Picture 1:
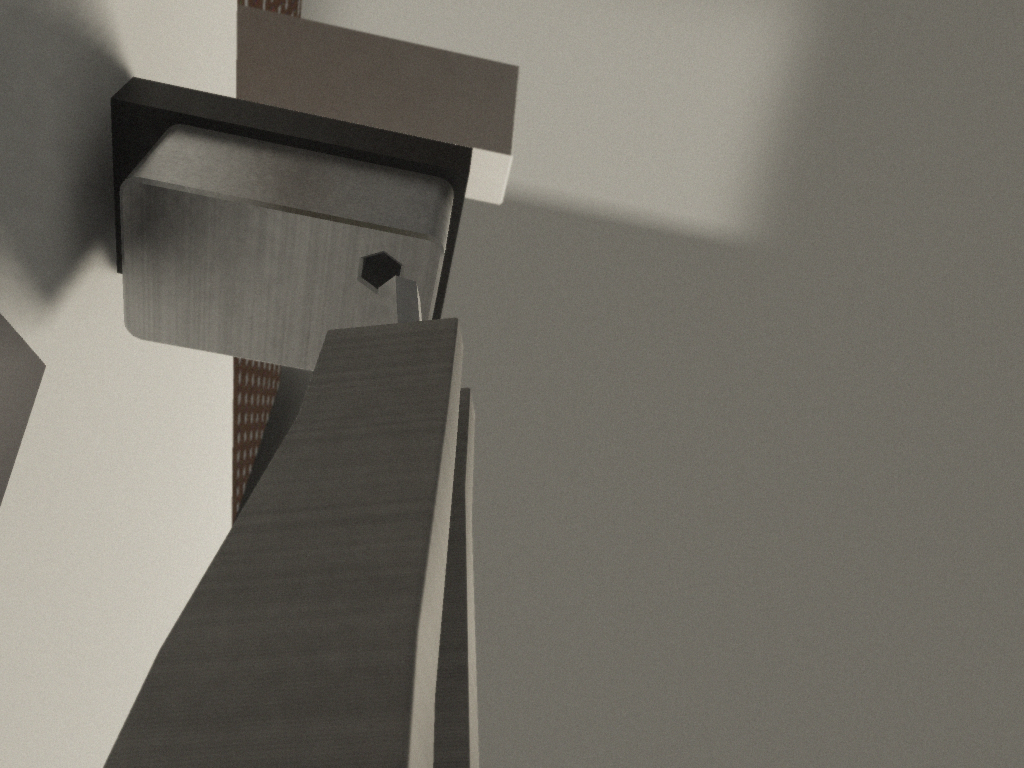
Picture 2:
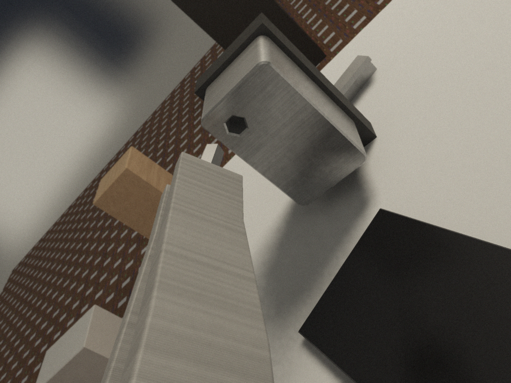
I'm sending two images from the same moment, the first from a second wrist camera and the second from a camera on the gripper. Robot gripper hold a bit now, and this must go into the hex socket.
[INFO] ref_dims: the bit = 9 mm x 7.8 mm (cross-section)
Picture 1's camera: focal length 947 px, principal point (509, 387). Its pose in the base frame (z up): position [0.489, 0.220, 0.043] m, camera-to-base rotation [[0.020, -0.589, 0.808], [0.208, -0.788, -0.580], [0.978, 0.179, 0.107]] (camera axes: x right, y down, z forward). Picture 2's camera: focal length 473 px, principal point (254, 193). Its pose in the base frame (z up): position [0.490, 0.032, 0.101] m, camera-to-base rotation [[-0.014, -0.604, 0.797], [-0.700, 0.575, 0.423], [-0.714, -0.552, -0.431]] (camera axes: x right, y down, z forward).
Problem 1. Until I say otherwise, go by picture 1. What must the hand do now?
Tilt the bit's rear end 7.9° left, pivoting on its tip. Roll it 18.5° clockwise, as seen from its rear end. Shift the bit 4.9 mm left and 7.8 mm away from the camera. Then guide it straight in.

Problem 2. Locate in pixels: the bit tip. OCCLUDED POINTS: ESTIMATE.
(399, 292)

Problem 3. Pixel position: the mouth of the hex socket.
(380, 273)

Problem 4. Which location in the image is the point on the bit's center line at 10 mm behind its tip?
(400, 319)

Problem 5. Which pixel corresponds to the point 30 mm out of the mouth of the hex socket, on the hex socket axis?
(361, 346)

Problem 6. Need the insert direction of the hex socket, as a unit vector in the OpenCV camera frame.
[0.02, -0.59, 0.81]

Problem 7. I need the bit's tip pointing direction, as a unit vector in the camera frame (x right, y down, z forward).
[-0.12, -0.60, 0.79]

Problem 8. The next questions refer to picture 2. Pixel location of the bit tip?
(213, 151)

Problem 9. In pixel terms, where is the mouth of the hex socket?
(236, 126)

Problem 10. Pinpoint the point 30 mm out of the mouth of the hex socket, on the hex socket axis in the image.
(234, 163)

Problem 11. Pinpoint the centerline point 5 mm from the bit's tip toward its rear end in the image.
(211, 157)

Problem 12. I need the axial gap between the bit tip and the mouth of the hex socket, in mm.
19.1 mm

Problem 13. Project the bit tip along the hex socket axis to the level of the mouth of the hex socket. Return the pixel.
(216, 129)

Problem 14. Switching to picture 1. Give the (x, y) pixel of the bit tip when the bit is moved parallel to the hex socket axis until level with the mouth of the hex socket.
(409, 249)
